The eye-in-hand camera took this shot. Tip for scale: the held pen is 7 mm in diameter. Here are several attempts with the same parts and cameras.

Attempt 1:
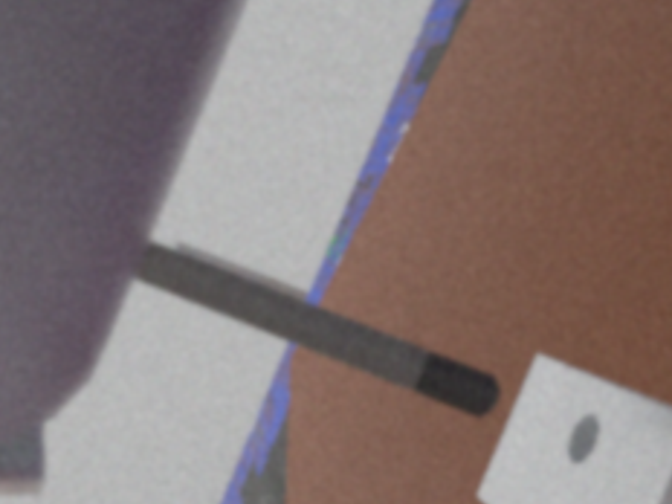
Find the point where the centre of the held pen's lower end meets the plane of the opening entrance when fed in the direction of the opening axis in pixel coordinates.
(590,438)

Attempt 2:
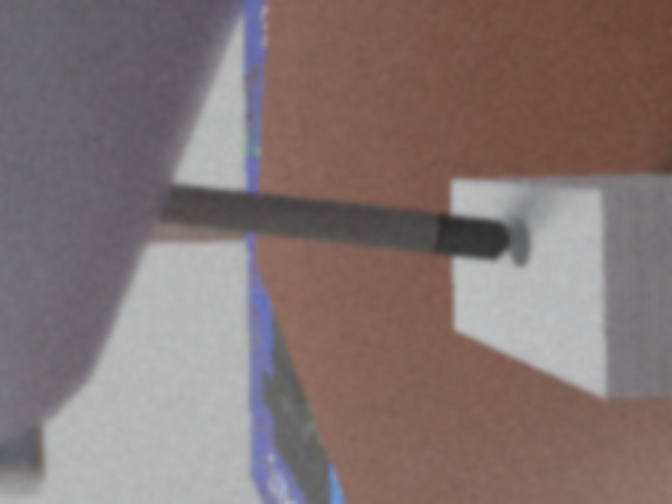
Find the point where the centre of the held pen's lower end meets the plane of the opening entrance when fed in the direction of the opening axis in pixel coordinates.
(505,241)

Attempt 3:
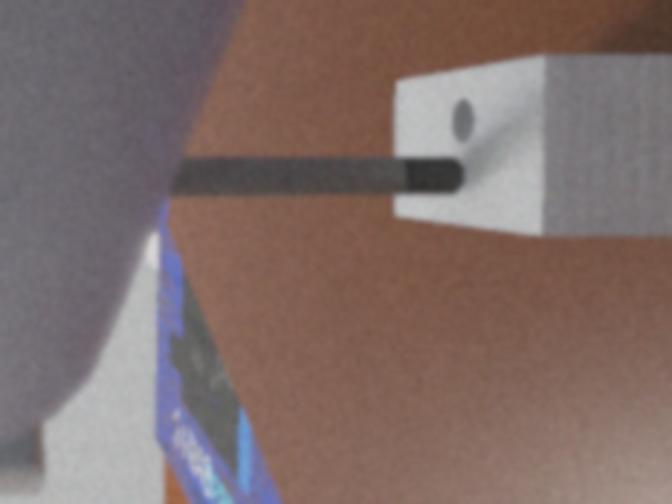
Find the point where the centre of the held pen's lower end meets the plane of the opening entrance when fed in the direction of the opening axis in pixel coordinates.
(460,175)

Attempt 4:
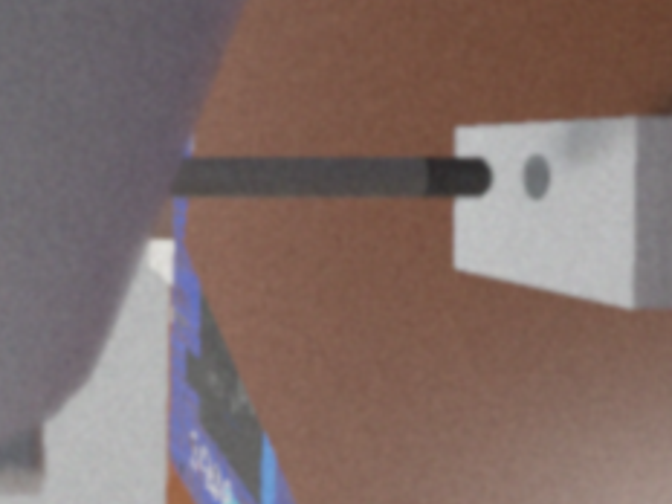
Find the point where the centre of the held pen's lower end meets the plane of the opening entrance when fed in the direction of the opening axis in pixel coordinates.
(536,177)

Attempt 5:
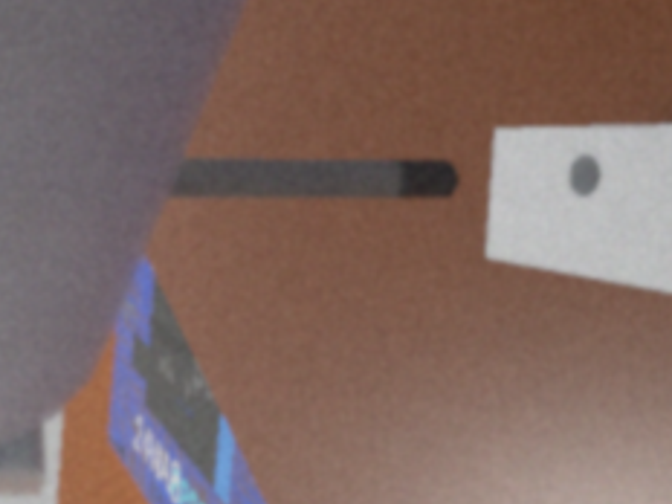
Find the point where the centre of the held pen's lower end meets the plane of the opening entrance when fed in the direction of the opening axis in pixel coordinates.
(593,186)

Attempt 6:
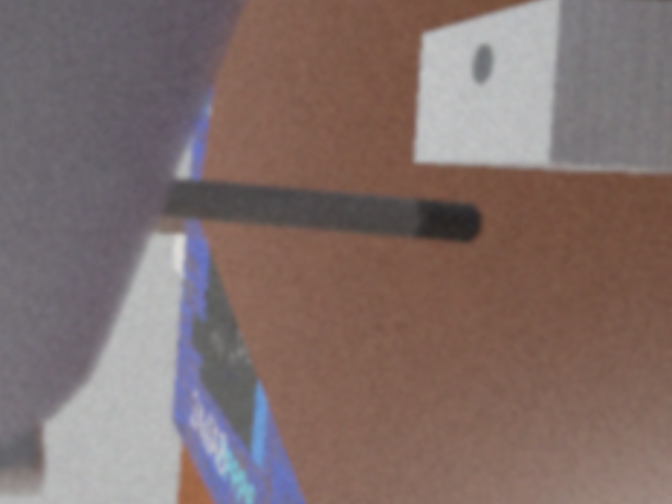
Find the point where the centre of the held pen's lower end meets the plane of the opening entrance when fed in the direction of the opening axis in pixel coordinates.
(519,226)
